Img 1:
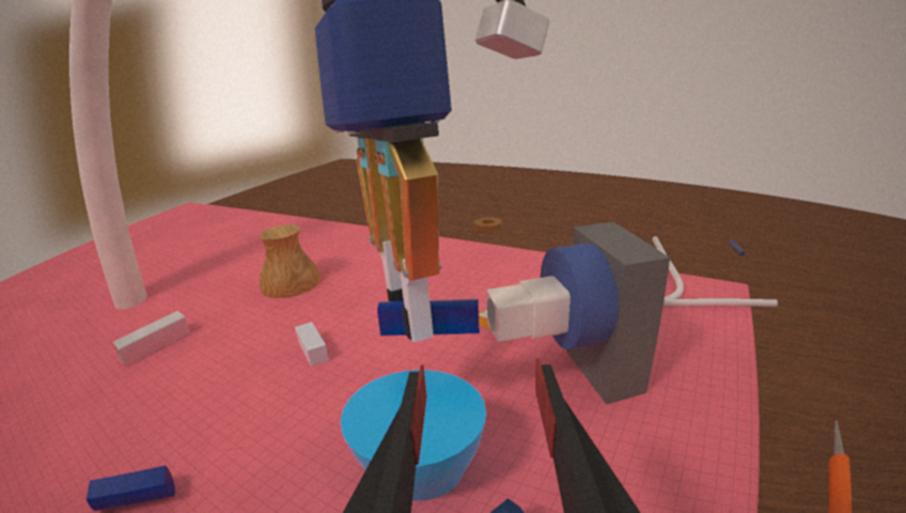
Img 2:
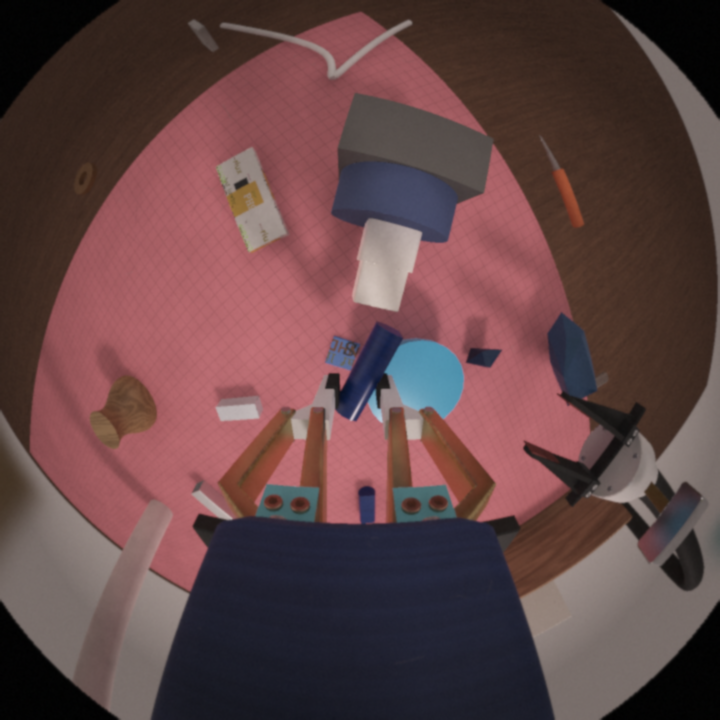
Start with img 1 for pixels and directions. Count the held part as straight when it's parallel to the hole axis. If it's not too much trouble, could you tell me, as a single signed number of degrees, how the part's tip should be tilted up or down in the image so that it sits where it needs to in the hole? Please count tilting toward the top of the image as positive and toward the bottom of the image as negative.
+7.1°
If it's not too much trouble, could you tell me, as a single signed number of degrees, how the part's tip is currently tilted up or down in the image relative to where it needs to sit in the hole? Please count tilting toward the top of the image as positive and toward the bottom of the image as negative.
-7.1°
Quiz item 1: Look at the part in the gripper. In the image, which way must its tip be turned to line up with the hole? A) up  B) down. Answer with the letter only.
A
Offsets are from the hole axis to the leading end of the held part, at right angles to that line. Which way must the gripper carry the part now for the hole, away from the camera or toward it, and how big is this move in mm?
Away from the camera, 14.8 mm.
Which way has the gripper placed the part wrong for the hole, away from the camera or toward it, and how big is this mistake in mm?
Toward the camera, 14.8 mm.
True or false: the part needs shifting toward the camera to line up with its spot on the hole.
False
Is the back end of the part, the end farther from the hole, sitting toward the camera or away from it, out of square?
Away from it
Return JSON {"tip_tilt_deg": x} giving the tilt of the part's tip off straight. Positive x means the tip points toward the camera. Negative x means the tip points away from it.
{"tip_tilt_deg": 11.3}
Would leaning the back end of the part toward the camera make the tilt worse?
No
